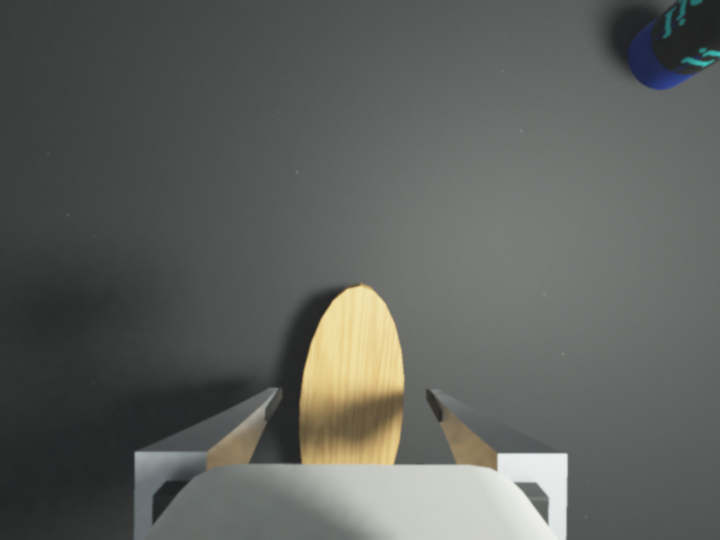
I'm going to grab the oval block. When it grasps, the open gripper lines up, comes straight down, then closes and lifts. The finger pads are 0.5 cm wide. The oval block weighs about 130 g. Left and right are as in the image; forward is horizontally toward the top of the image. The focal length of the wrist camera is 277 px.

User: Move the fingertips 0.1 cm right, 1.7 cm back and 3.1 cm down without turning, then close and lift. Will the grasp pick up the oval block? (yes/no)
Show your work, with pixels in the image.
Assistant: Open fingertips: [296, 397] and [414, 398]
Their height above the table: 1.5 cm
Way in: clear.
The fingers overlap it by 2.1 cm from their tips.
Width at the pads: 5.6 cm
Once gripped, the pads press on it head-on.
Weight: about 130 g
Center of mass: [352, 392], 0.5 cm horizontally from the middle of where it's gripped
The pads can hold that.
Answer: yes
